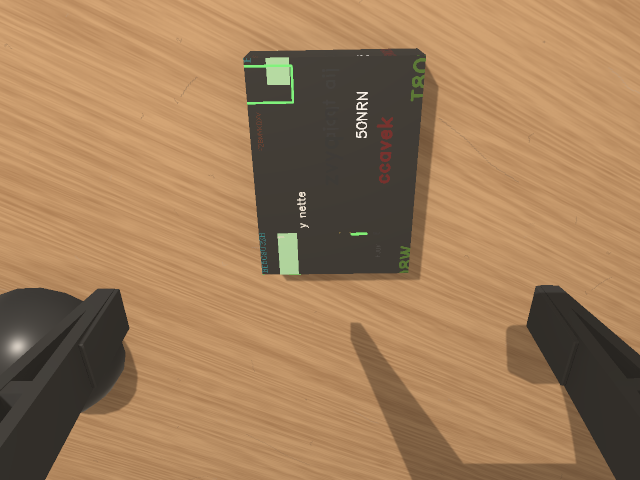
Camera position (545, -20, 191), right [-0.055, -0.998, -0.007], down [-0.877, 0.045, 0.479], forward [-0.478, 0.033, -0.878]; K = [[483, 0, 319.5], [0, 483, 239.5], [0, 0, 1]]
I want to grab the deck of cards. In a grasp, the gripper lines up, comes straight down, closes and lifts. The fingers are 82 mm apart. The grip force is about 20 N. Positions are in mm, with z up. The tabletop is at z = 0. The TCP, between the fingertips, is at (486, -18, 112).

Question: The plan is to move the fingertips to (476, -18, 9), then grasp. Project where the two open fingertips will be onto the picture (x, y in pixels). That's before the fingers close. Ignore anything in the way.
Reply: (224, 172) and (429, 170)

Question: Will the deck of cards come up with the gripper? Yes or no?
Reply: Yes

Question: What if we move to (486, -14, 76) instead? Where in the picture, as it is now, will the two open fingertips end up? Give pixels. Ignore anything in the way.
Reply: (159, 228) and (464, 225)
